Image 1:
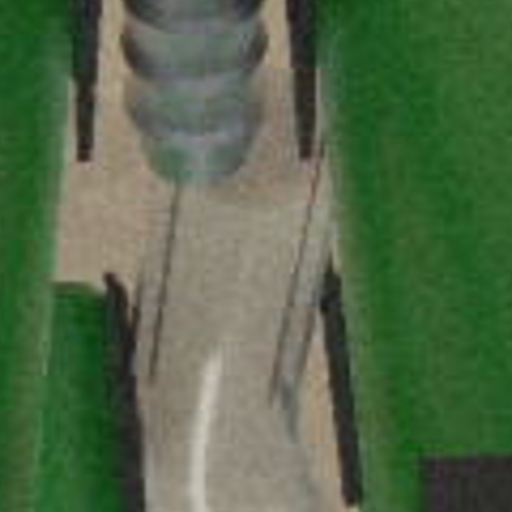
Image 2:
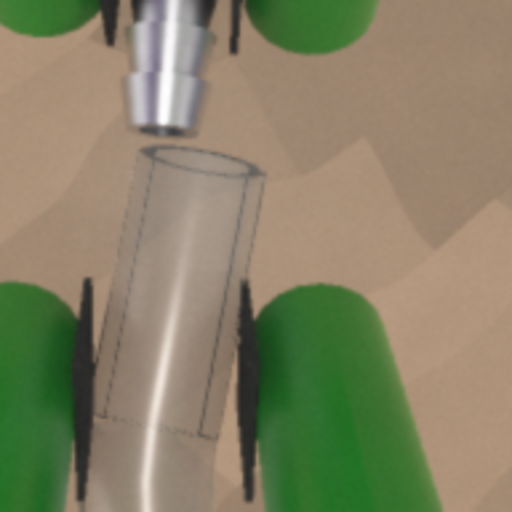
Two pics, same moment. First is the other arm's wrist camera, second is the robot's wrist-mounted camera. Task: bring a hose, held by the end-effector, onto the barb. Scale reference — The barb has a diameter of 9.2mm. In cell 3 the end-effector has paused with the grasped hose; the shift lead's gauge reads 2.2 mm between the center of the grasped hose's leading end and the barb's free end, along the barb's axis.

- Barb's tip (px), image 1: (195, 143)
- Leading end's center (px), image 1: (254, 130)
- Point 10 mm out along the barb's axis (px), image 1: (196, 242)
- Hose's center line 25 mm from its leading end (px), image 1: (215, 360)
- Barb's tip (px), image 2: (162, 131)
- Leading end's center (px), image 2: (202, 162)
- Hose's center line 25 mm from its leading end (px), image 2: (155, 410)
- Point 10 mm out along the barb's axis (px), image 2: (154, 233)
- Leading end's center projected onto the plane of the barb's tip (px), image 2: (203, 140)
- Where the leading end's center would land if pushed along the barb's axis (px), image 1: (254, 107)
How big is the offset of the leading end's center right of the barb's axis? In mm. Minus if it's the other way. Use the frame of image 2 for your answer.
4
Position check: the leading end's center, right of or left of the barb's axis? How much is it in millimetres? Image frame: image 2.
Right, 4 mm
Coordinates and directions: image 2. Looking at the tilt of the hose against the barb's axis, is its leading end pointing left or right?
Right
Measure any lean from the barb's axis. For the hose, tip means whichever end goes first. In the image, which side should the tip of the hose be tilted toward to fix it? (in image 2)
Left
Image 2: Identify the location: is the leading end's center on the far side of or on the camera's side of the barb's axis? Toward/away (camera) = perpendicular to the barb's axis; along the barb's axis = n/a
Far side
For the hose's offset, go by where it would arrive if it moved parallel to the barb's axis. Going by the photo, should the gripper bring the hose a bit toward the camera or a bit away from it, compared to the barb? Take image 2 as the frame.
A bit toward the camera, 3 mm.
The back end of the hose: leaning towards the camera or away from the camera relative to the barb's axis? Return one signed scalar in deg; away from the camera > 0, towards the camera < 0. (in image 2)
0
